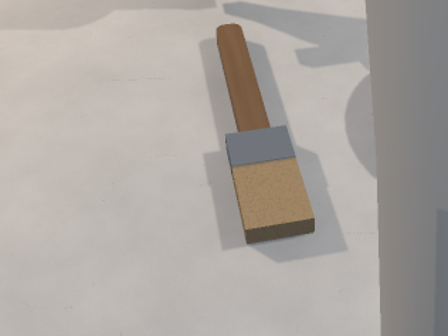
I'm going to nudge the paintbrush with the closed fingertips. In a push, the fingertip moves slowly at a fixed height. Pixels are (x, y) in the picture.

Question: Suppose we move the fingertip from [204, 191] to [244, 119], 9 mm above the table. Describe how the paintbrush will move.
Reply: It slides along with almost no turn.
